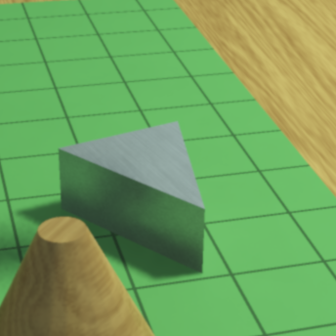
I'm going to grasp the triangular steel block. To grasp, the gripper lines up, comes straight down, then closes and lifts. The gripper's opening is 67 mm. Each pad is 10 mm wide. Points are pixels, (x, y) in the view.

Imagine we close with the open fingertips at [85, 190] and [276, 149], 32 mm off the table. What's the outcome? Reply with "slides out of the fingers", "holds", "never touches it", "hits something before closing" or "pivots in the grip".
never touches it
